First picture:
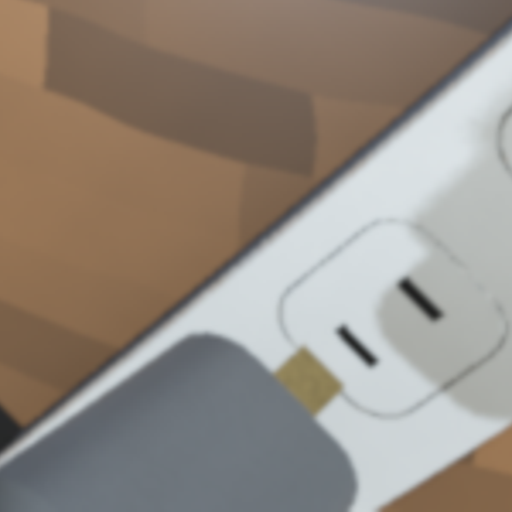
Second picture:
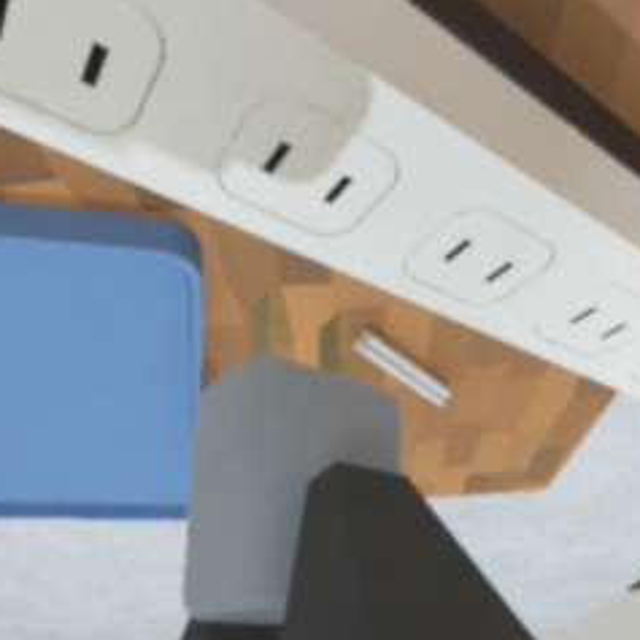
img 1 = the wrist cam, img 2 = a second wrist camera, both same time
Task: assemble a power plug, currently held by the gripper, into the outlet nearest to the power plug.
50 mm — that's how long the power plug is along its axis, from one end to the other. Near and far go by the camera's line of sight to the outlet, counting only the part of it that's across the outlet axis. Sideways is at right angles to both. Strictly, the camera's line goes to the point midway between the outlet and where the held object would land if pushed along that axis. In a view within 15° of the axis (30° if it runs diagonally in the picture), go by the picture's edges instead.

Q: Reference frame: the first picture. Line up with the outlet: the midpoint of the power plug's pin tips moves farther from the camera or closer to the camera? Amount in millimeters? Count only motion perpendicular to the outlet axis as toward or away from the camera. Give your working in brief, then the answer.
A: The first picture: tip at (289, 394), outlet at (388, 323)
The second picture: tip at (299, 309), outlet at (308, 174)
Let g be the gap along the axis, d the offset away from the first picture's camera, and s the offset to the right in the first picture
s ≈ -4.4 mm
In the first picture it looks 13.5 mm out along the axis: 0.57 g + 0.82 d + 0.02 s = 13.5
In the second picture it looks -2.3 mm across the axis (right is positive): 0.93 d + 0.37 s = -2.3
Solving: g = 24.9 mm, d = -0.7 mm
=> farther, 0.7 mm
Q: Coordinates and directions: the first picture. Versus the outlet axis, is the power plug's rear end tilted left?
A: yes
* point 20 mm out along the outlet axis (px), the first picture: (334, 400)
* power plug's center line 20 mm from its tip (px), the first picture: (200, 478)
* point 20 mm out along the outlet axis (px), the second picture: (311, 269)
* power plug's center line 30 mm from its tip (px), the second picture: (296, 484)
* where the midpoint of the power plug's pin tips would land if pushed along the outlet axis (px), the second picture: (296, 192)
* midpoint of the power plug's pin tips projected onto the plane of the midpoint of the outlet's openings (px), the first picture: (362, 300)
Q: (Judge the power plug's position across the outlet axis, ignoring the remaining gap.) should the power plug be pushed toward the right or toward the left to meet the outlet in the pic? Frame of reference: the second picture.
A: toward the right
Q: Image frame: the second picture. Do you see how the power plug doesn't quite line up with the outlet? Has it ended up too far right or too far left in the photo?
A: It's ended up too far left.
